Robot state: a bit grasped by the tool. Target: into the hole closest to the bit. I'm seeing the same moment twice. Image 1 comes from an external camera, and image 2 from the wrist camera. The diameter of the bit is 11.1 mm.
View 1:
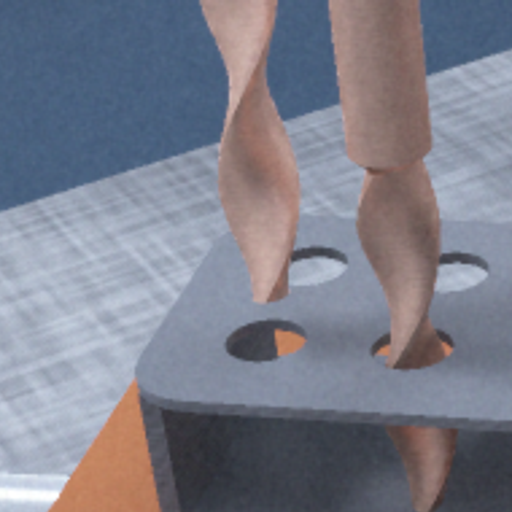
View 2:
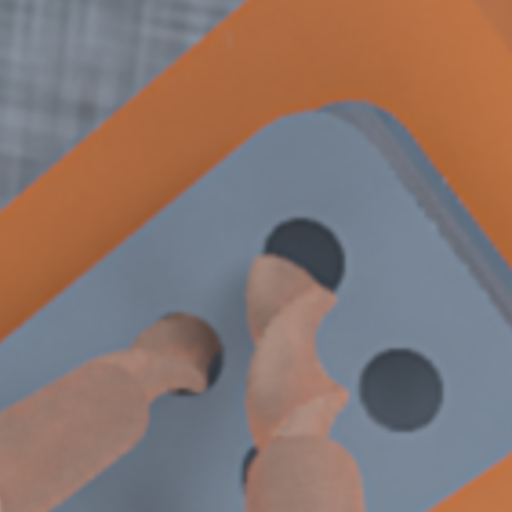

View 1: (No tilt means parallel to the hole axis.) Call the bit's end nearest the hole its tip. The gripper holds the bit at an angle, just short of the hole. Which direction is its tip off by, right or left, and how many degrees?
Left, 2 degrees
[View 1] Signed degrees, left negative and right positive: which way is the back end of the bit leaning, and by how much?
+2°
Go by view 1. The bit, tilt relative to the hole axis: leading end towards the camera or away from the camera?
Towards
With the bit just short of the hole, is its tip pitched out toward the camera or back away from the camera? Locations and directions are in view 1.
Out toward the camera
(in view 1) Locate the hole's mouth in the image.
[265, 340]
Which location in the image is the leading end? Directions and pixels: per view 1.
[271, 295]
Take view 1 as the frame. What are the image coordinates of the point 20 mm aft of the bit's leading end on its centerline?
[254, 147]
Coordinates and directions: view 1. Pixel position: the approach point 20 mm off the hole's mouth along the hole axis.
[245, 210]
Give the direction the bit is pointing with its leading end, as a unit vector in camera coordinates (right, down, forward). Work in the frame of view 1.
[0.09, 0.95, 0.31]
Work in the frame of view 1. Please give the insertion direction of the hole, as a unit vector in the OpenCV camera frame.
[0.10, 0.79, 0.60]
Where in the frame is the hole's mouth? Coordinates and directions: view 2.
[302, 261]
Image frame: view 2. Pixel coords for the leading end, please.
[289, 284]
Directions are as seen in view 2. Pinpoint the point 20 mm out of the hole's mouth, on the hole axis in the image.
[261, 288]
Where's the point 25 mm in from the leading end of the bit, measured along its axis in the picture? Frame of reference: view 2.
[295, 365]
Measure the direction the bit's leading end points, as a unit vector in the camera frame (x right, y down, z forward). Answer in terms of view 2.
[-0.08, -0.45, 0.89]
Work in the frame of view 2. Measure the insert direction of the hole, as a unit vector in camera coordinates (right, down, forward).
[0.19, -0.26, 0.95]
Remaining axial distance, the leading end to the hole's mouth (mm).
6.3 mm
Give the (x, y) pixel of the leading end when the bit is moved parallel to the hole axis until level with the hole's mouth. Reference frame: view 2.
[301, 275]
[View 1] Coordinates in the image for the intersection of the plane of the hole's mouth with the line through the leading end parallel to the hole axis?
[277, 335]
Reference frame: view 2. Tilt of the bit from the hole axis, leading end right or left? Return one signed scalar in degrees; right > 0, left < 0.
-15
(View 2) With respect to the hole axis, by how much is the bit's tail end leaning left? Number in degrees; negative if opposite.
-15
